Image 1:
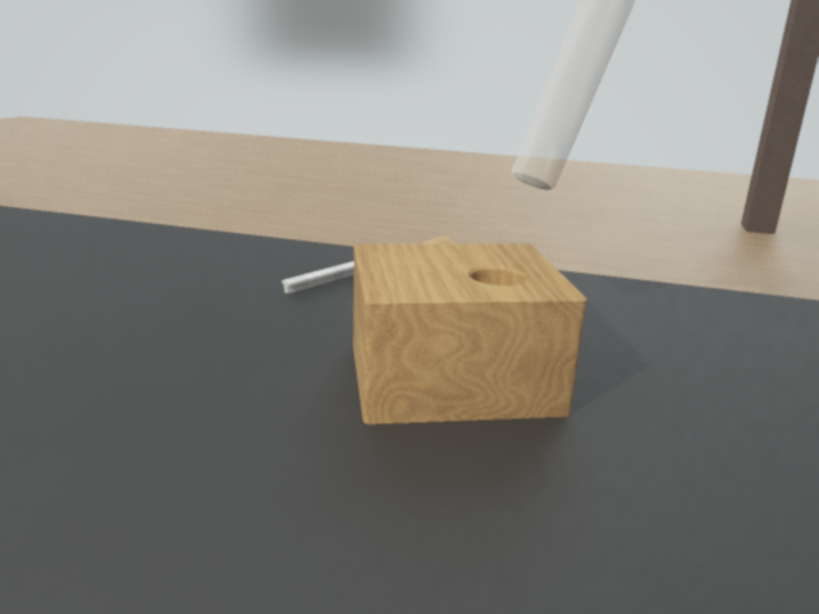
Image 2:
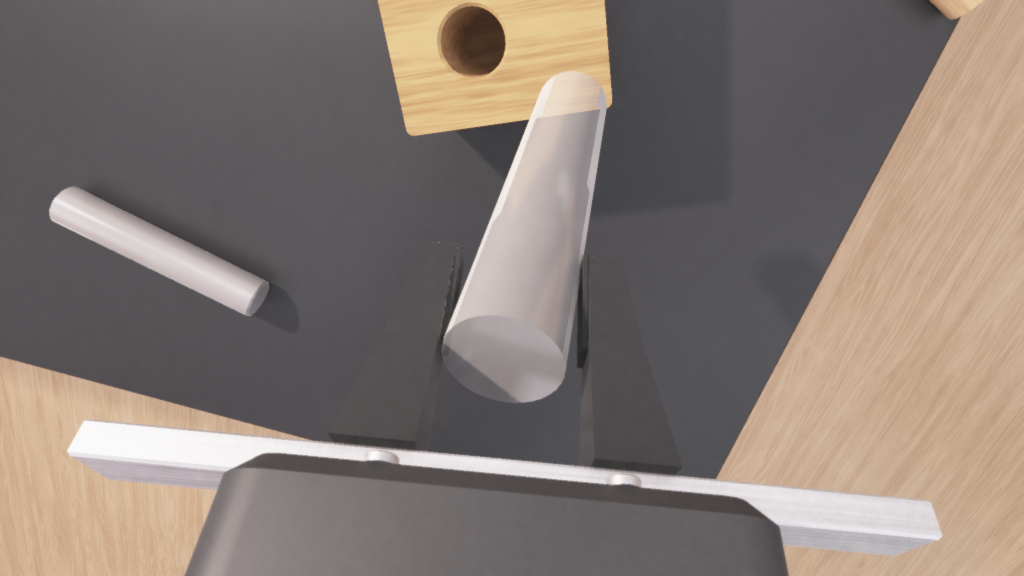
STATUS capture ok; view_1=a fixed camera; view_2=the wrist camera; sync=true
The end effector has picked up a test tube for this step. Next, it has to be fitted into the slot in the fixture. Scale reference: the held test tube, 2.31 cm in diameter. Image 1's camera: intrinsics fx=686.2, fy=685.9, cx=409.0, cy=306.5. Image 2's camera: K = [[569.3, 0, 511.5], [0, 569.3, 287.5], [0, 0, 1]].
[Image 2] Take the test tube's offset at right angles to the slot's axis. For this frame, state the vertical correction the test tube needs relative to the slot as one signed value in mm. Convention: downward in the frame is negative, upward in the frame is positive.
+18.3 mm
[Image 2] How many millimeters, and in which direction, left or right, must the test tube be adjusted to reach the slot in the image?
40.3 mm, left
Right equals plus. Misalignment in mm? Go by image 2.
40.3 mm
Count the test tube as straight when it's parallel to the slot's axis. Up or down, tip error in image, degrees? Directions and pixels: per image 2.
Up 16°
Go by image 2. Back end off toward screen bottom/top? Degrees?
Toward screen bottom, 16°
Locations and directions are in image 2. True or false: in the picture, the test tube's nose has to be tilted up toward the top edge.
False
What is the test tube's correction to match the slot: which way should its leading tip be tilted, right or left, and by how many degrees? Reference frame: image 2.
Left, 5 degrees
